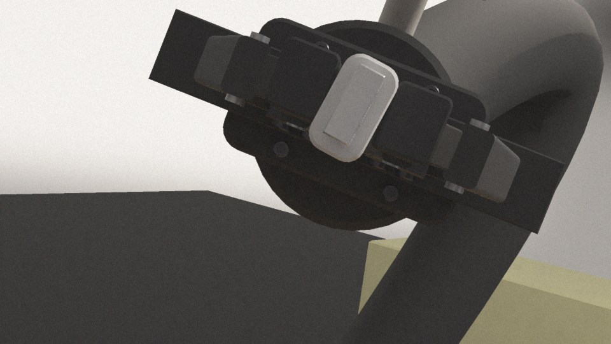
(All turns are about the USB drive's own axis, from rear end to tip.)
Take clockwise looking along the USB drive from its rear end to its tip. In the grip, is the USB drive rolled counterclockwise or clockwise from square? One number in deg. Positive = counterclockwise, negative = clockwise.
+7
